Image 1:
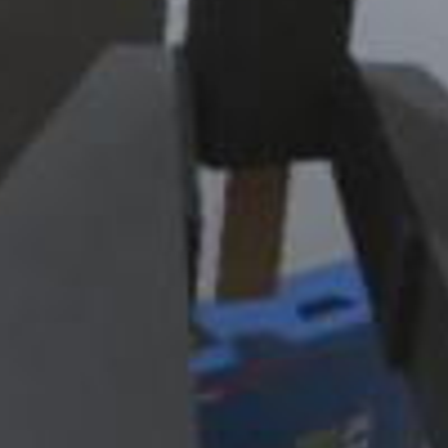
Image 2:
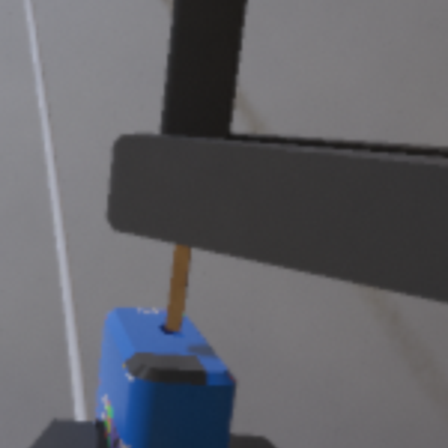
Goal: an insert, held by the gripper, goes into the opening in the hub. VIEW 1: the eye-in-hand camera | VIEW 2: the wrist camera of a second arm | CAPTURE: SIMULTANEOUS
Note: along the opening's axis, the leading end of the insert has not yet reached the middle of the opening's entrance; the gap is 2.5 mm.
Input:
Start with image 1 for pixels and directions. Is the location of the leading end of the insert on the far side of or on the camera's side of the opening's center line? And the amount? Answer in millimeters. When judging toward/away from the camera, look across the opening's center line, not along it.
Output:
Camera's side, 5 mm
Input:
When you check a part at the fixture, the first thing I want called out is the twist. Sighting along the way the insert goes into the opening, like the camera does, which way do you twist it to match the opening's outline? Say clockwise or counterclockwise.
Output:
counterclockwise
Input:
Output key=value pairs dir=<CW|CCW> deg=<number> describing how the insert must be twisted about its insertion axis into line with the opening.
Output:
dir=CCW deg=13
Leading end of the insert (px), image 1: (241, 297)
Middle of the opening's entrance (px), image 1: (322, 306)
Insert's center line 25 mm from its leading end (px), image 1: (268, 26)
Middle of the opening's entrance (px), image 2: (169, 329)
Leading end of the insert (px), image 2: (174, 326)
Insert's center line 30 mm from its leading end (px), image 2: (205, 55)
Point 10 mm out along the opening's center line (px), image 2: (179, 250)
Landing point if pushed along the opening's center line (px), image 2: (171, 347)
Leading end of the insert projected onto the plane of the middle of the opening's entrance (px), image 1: (238, 322)
